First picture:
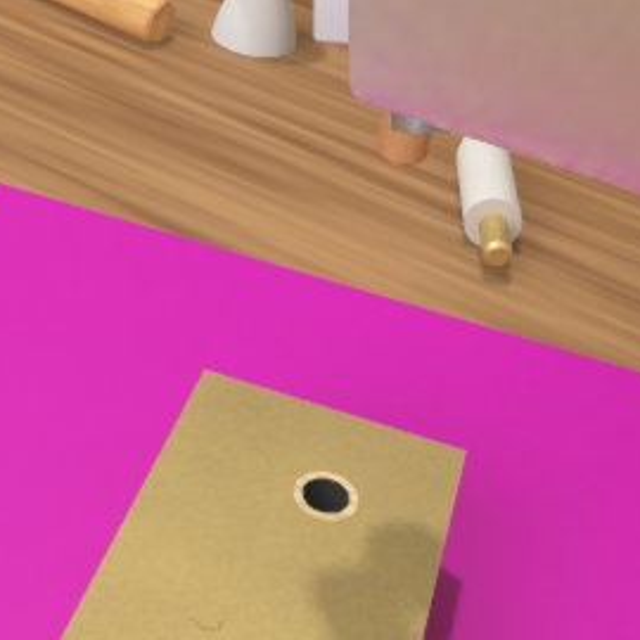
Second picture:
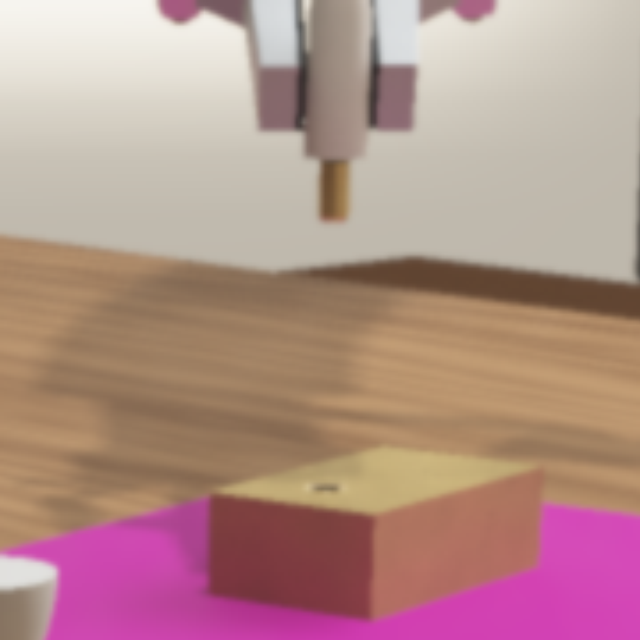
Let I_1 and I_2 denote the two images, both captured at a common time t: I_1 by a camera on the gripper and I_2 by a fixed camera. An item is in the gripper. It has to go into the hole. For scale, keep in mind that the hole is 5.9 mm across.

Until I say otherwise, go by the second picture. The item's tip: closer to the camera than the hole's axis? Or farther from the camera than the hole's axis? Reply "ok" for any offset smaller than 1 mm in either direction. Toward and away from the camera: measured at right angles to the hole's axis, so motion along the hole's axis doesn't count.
ok
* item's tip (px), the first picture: (400, 157)
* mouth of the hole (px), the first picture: (325, 495)
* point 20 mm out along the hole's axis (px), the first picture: (355, 361)
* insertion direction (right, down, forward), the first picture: [-0.17, 0.91, 0.38]
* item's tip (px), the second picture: (333, 221)
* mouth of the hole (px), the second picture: (325, 487)
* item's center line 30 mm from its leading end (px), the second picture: (338, 43)
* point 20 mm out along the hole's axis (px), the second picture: (328, 376)
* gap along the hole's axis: 47 mm
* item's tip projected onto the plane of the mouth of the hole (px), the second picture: (325, 487)
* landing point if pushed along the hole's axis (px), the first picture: (325, 495)
